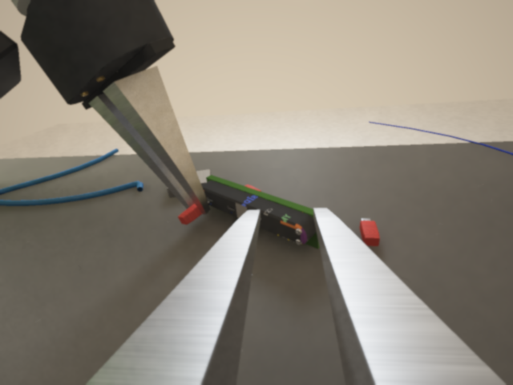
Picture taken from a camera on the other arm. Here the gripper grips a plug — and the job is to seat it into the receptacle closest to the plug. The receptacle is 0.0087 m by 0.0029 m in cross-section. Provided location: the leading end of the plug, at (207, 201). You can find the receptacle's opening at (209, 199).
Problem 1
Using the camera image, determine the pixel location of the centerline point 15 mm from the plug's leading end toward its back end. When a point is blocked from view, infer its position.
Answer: (194, 211)
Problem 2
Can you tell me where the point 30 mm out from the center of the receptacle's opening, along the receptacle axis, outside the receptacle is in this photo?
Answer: (182, 215)
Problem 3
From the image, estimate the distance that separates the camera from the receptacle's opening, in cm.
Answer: 24.7 cm
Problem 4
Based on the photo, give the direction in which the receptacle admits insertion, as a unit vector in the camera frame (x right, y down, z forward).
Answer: [0.65, -0.42, 0.64]
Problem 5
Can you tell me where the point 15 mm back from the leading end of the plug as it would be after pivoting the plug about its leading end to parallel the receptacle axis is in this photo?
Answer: (193, 209)
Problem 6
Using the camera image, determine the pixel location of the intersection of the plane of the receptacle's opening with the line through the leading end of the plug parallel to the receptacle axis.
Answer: (210, 200)
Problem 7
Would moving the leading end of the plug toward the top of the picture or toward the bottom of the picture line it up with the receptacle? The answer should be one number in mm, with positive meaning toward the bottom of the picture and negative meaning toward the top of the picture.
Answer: -0.9
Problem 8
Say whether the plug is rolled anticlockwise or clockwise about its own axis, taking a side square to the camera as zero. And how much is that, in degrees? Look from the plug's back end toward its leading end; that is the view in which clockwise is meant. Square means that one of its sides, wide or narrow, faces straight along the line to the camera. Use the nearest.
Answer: Can't tell exactly from this view: probably between 60 degrees clockwise and 11 degrees clockwise. A closer look or another angle would help.
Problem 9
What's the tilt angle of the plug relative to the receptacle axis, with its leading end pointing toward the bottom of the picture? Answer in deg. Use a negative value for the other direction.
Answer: -6
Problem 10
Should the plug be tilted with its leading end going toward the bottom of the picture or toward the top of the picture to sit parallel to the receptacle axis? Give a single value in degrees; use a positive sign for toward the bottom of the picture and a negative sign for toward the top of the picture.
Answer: 6
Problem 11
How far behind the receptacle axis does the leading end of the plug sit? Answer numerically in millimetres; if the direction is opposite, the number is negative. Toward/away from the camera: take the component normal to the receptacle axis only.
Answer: -0.6
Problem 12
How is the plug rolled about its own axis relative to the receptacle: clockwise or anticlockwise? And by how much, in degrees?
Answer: Unclear from this view: somewhere between 6 degrees anticlockwise and 55 degrees anticlockwise. I'd look again from closer, or from another side.
